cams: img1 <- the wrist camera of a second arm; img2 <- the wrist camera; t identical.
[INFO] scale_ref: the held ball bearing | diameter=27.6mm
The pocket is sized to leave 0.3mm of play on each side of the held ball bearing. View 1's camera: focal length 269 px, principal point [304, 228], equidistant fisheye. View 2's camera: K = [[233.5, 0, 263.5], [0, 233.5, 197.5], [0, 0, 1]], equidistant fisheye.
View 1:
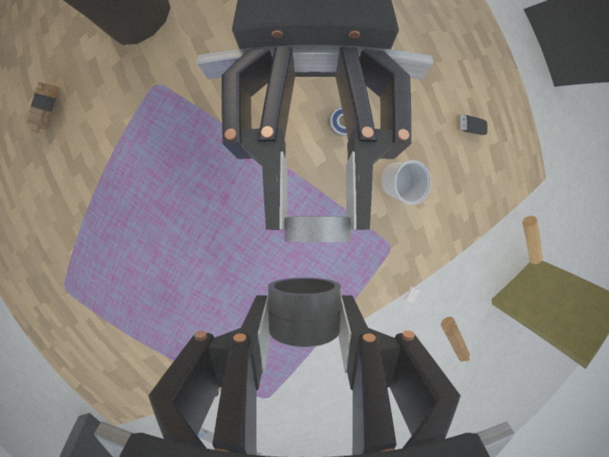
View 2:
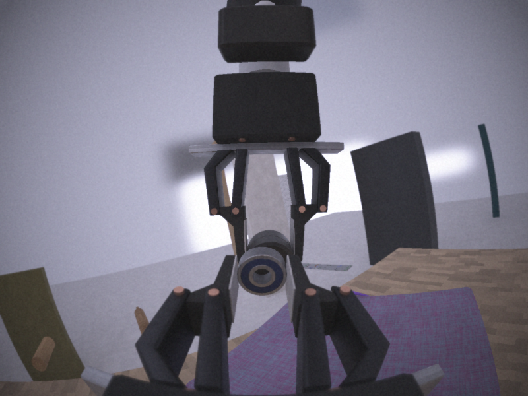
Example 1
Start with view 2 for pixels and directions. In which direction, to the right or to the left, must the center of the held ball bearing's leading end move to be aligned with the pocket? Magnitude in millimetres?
right, 5.3 mm

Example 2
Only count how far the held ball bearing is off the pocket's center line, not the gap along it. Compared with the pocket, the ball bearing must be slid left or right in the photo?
Right

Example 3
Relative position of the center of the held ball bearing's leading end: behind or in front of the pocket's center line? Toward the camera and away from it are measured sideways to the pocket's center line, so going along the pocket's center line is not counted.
in front

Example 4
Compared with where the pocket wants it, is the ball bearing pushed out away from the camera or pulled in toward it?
Pulled in

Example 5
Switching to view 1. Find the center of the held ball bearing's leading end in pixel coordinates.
[317, 240]

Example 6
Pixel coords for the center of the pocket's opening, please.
[304, 285]

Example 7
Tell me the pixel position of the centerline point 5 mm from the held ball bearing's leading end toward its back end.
[317, 228]

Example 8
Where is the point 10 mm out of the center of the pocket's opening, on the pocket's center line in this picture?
[304, 264]

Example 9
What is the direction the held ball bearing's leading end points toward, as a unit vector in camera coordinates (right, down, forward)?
[0.00, 1.00, -0.01]

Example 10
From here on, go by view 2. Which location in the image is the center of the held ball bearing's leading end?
[262, 267]

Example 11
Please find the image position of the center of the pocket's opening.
[270, 264]

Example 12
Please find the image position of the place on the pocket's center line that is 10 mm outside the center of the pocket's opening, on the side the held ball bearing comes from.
[270, 271]

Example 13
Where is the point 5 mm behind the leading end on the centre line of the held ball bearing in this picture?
[262, 272]

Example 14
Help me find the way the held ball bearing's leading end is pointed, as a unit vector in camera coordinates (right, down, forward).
[-0.01, -0.25, 0.97]

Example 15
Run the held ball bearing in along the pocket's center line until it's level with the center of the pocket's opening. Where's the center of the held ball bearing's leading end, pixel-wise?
[262, 252]

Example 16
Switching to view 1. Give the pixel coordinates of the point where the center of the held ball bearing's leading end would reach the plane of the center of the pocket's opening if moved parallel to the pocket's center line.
[317, 290]
